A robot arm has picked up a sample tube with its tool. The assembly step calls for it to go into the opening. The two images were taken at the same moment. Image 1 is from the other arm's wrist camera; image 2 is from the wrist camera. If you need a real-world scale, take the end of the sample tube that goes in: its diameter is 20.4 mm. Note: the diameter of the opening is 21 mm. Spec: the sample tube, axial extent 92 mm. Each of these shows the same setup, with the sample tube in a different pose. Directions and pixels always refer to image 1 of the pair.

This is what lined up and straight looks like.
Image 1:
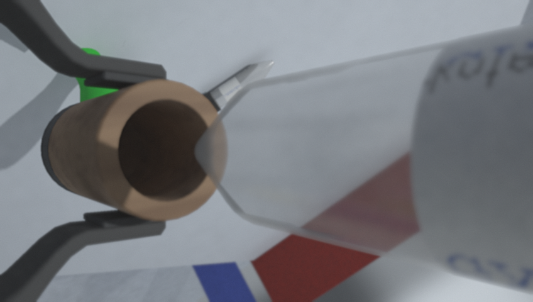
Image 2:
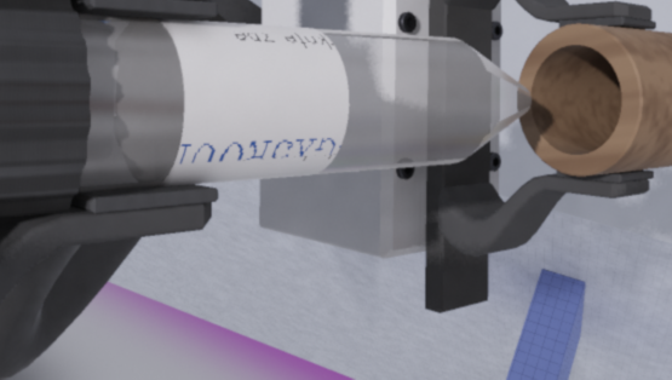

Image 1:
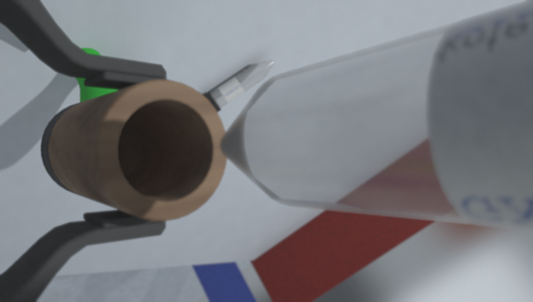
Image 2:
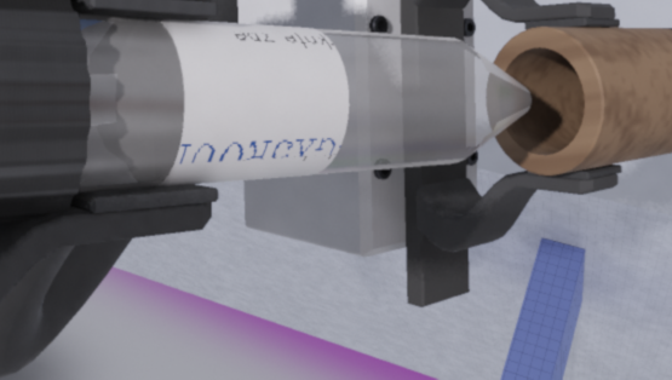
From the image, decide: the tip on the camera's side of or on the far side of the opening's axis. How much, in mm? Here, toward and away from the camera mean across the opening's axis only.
6 mm to the far side

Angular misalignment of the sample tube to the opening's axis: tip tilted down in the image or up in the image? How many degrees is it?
3° down

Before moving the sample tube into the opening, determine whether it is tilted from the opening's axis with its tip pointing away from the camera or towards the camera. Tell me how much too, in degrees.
0°

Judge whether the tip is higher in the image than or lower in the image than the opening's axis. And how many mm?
1 mm higher

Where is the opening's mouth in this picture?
[169, 150]

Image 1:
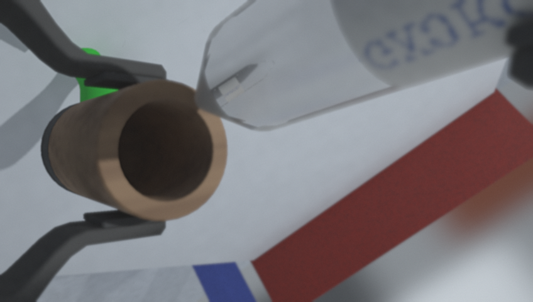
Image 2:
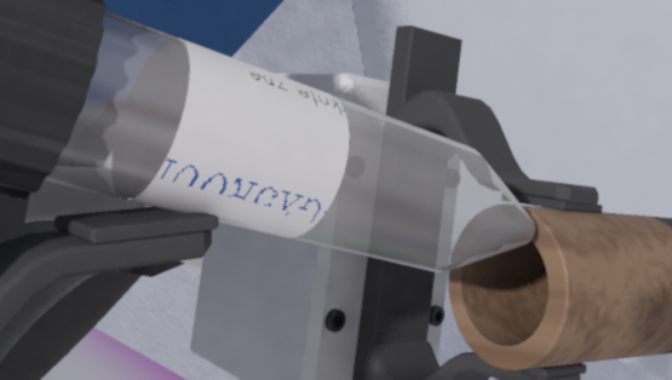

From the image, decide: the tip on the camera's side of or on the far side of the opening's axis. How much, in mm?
8 mm to the far side

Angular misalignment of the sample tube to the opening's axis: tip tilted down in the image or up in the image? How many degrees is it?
9° down

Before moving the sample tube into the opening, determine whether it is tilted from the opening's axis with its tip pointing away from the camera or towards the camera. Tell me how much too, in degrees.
1° away

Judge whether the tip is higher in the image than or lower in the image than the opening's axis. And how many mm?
10 mm higher

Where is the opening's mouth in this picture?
[169, 150]
